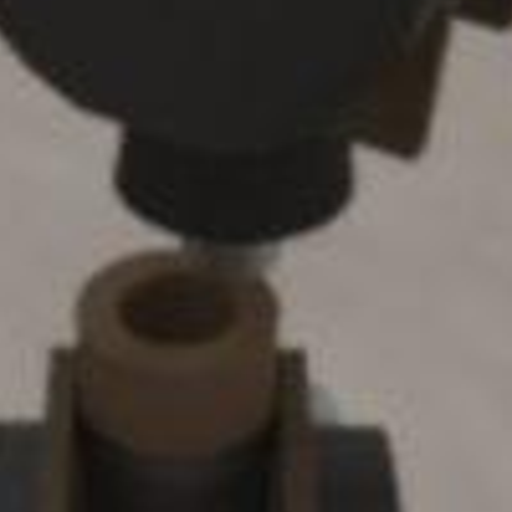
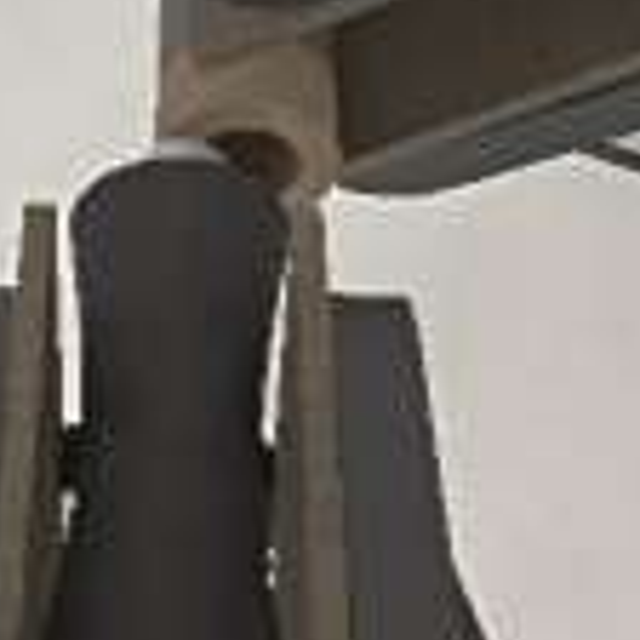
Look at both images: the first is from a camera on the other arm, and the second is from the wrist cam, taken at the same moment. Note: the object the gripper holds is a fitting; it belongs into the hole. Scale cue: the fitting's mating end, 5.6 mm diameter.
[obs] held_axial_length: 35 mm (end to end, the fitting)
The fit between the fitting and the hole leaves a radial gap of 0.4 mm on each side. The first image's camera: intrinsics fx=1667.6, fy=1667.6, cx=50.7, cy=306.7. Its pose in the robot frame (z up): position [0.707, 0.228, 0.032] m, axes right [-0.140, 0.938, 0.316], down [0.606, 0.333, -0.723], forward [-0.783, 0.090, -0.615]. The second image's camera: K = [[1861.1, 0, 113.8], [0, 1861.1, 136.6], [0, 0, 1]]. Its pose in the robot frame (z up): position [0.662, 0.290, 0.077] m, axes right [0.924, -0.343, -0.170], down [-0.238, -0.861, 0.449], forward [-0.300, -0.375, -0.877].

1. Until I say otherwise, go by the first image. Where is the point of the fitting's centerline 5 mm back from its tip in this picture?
[233, 176]
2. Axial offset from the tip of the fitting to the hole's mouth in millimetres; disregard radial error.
1.6 mm
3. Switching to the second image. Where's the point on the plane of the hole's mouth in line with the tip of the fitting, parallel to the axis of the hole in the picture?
[183, 150]
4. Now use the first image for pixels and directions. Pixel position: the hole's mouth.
[177, 307]
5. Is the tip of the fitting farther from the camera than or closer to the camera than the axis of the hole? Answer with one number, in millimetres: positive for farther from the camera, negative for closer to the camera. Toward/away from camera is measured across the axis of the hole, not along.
2.9
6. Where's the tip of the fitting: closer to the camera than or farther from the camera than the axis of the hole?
farther
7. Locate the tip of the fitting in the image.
[230, 253]
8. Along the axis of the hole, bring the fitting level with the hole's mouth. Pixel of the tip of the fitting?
[229, 276]
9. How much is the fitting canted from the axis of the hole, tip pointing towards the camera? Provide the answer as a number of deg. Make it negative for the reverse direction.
1
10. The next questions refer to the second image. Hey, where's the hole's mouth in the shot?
[246, 166]
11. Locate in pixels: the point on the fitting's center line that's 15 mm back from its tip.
[173, 374]
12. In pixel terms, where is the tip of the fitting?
[182, 169]
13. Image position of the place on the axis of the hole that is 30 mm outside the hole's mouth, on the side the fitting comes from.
[254, 614]
